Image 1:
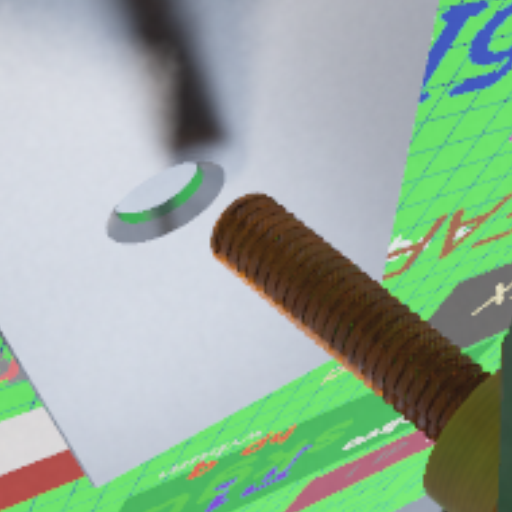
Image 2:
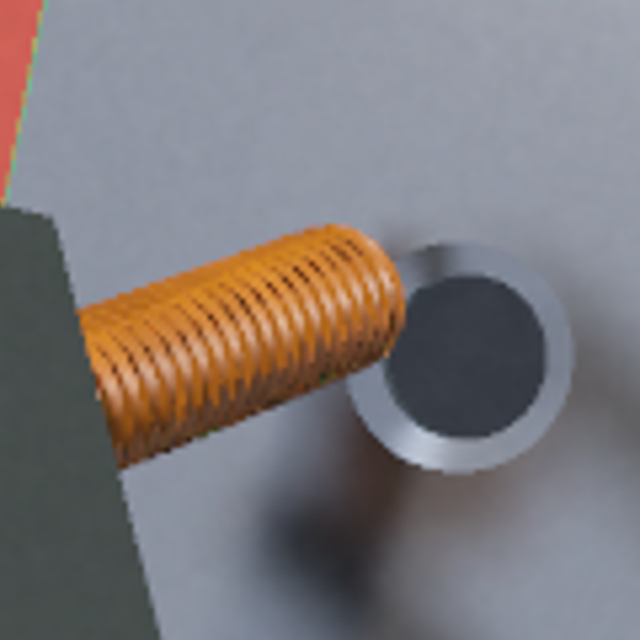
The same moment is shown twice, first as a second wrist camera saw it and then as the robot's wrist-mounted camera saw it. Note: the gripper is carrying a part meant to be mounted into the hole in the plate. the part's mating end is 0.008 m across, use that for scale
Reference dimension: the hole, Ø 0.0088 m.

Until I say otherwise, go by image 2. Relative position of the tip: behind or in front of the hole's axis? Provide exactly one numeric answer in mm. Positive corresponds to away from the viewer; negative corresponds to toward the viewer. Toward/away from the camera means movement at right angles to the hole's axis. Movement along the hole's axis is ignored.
5
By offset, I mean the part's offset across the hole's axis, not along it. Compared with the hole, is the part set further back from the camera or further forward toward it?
Further back
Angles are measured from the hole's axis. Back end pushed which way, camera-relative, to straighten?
Toward the camera.
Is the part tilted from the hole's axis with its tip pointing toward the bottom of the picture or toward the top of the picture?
Up
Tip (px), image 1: (241, 226)
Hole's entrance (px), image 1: (166, 203)
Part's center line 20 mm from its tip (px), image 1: (388, 347)
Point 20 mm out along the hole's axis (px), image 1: (280, 382)
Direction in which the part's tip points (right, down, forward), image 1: [-0.73, -0.59, 0.35]
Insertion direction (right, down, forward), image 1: [-0.55, -0.83, 0.14]
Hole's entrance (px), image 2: (456, 357)
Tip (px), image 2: (343, 296)
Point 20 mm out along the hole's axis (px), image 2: (317, 353)
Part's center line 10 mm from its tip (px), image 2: (225, 342)
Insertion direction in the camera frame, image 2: [0.55, -0.01, 0.84]
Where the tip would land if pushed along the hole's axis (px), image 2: (371, 298)
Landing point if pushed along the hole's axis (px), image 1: (218, 189)
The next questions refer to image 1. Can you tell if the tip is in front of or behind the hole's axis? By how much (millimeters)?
3 mm behind
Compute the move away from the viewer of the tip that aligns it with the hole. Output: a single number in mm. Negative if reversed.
-3
